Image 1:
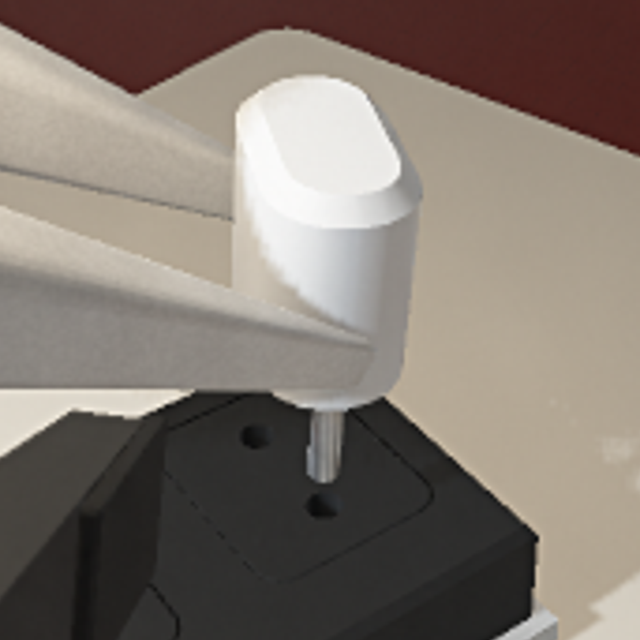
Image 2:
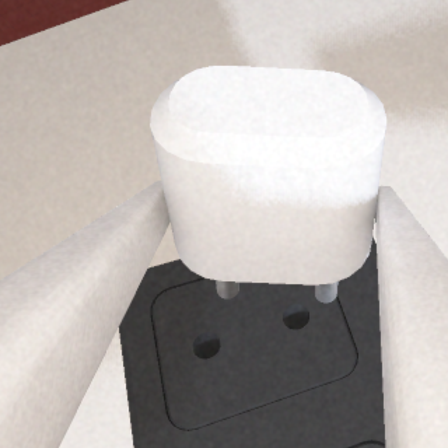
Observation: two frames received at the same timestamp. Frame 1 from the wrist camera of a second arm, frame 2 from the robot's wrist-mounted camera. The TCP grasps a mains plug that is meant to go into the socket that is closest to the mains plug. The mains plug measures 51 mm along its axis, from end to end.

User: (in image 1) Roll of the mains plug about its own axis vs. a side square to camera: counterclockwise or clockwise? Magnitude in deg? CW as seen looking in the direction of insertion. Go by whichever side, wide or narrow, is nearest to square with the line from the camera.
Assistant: Counterclockwise, 16 degrees
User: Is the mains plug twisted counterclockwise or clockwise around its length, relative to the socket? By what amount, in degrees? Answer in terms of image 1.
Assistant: Clockwise, 20 degrees
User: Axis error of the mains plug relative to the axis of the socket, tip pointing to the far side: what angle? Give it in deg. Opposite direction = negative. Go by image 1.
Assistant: 1
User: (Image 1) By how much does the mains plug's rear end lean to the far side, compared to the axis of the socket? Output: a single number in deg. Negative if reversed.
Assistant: -1
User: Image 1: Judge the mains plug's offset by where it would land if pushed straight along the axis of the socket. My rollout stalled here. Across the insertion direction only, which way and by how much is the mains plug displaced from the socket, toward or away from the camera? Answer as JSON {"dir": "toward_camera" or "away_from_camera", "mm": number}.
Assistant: {"dir": "toward_camera", "mm": 5.5}
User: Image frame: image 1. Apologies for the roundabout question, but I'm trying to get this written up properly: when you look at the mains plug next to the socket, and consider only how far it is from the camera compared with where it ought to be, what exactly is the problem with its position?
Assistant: It's too close to the camera
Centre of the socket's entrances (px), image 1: (289, 469)
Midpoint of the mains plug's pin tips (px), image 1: (308, 428)
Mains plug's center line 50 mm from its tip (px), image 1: (327, 137)
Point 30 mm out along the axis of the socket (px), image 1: (282, 315)
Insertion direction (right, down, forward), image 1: [-0.02, 0.83, 0.56]
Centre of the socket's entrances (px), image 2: (252, 330)
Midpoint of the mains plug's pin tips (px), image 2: (277, 292)
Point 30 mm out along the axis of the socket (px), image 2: (236, 255)
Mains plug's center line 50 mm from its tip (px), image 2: (269, 104)
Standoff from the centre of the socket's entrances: 13.2 mm
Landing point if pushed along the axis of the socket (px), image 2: (281, 322)
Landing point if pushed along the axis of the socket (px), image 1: (310, 493)
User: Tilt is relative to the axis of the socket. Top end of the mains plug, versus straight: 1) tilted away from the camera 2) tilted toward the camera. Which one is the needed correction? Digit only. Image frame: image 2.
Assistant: 2
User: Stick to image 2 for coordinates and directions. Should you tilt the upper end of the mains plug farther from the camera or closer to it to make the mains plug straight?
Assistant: closer
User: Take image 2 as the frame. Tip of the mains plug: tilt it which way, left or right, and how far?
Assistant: 3° to the right
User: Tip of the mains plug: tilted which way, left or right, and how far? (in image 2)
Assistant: 3° to the left
